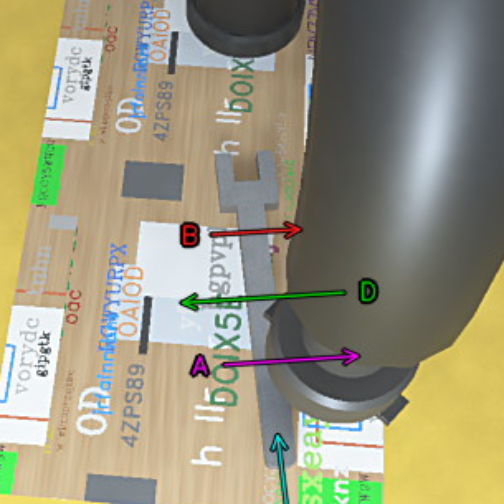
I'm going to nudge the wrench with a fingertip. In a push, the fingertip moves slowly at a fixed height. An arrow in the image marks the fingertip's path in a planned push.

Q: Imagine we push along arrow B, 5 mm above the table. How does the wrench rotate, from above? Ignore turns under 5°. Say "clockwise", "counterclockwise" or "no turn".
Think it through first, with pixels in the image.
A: The push goes from (211, 234) to (299, 229).
In the image, it goes mostly right.
The center of mass is at (258, 284).
The push's line passes above the center of mass.
Pushing right, above the center of mass, turns it clockwise.
Answer: clockwise
